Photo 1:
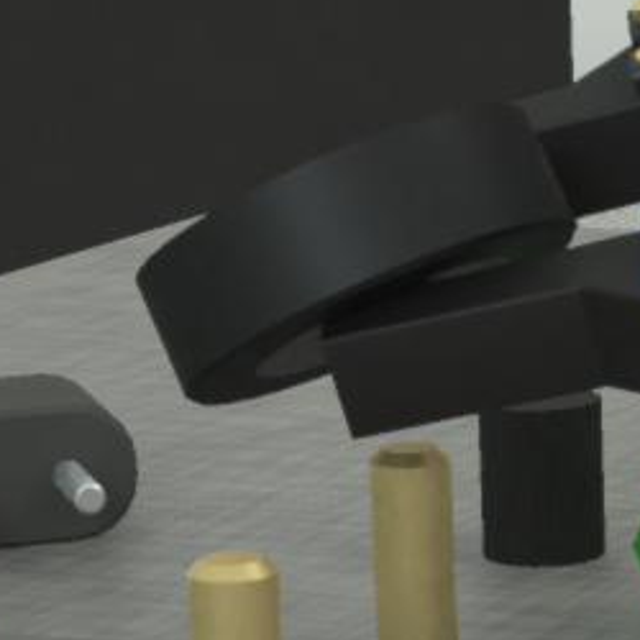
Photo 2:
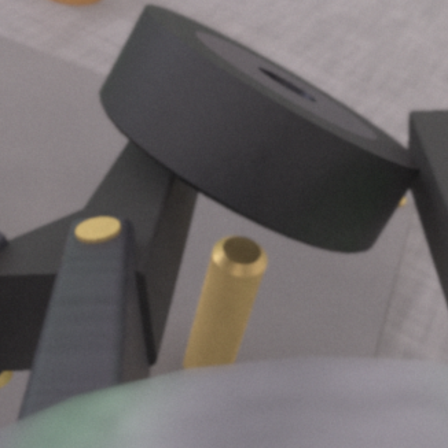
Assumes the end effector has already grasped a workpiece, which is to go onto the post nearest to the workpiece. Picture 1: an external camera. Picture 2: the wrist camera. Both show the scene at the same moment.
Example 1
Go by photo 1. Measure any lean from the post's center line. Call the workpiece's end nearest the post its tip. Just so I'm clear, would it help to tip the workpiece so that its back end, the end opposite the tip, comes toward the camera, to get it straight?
Yes
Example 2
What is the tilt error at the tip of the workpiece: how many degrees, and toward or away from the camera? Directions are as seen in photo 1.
19.8° toward the camera
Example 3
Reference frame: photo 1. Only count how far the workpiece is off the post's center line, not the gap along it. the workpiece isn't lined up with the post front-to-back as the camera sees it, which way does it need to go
back, away from the camera
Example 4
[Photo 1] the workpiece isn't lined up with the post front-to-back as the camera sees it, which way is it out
forward, toward the camera
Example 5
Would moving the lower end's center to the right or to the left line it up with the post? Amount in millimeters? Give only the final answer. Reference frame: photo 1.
2.3 mm right
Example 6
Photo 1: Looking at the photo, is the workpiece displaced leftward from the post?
Yes
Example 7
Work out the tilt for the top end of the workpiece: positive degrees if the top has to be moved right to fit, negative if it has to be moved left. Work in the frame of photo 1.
+21.1°
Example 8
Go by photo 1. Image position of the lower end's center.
[383, 318]
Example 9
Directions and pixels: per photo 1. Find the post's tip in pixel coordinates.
[409, 447]
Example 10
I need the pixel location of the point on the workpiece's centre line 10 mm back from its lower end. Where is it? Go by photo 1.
[347, 236]
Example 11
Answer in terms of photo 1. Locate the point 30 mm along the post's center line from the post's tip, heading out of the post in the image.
[398, 179]
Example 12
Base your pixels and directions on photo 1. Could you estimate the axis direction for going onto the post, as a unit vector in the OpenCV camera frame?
[0.05, 0.98, 0.21]
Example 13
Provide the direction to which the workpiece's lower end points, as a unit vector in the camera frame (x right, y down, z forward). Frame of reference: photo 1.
[0.39, 0.91, -0.13]
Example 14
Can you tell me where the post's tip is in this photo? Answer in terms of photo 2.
[241, 250]
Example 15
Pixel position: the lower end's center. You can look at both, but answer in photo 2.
[239, 167]
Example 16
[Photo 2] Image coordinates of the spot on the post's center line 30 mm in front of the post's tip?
[286, 101]
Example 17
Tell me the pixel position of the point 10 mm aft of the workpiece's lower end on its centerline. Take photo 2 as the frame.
[272, 110]
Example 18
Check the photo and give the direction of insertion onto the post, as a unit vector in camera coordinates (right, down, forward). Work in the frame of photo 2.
[-0.25, 0.77, 0.58]
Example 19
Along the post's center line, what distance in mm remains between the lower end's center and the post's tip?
15.2 mm
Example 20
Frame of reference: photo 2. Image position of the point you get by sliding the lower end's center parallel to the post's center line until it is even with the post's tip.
[220, 237]
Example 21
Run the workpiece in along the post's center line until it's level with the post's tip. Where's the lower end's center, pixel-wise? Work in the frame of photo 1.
[389, 454]
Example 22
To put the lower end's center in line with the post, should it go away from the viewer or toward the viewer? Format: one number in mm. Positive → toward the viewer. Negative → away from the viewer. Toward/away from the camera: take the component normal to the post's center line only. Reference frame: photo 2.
1.6
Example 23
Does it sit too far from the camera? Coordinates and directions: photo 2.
Yes.
